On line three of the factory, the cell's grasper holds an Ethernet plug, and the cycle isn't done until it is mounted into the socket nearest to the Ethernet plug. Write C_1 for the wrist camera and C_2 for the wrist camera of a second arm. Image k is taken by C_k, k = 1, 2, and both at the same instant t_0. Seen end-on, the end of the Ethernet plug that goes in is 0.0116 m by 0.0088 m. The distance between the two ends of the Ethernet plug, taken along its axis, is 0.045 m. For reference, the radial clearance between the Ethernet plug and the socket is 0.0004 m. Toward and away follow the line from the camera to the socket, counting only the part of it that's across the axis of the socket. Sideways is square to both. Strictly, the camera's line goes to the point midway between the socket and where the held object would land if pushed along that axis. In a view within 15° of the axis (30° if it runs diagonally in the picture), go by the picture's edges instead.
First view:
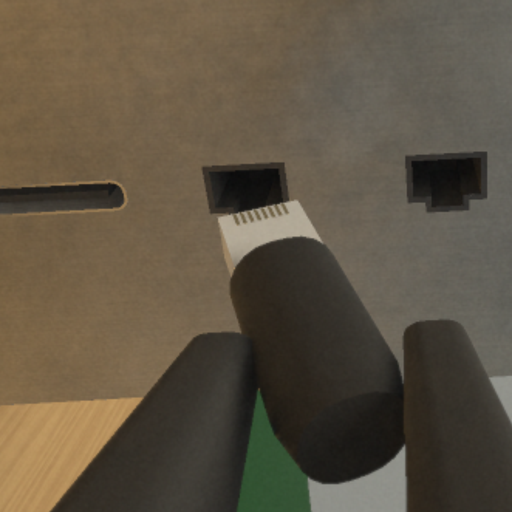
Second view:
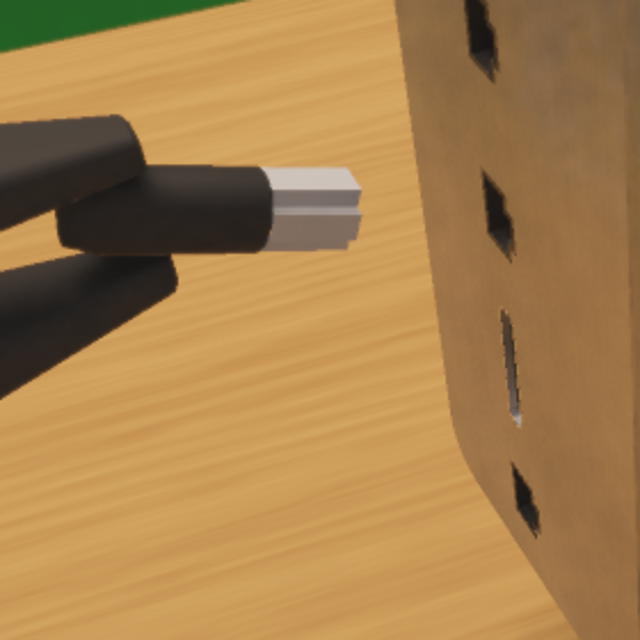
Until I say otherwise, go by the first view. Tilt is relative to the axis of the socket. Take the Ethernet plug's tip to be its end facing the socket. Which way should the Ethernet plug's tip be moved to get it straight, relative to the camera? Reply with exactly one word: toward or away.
toward

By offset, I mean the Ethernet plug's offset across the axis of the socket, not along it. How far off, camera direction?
7.8 mm too close to the camera.

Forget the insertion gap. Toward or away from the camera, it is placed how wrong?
Too much toward the camera

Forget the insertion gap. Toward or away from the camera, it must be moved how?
Away from the camera

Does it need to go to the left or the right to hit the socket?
left

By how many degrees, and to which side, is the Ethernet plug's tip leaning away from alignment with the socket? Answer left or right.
18 degrees, left
